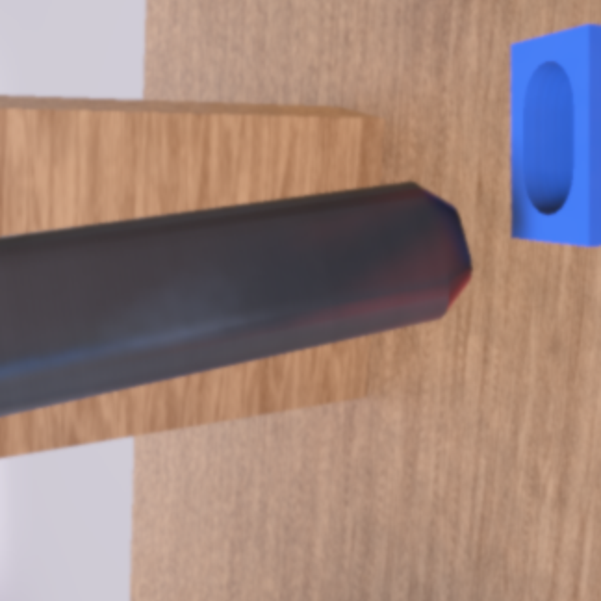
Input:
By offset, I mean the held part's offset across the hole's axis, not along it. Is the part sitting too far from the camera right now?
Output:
Yes
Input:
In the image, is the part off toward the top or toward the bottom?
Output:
Bottom
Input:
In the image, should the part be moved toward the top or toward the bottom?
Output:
Top
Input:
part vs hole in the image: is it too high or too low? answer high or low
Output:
low
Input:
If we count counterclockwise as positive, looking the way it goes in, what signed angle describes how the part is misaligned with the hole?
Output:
20°
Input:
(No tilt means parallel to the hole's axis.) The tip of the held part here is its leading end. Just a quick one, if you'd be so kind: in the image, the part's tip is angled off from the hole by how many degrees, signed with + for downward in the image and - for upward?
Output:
-7°
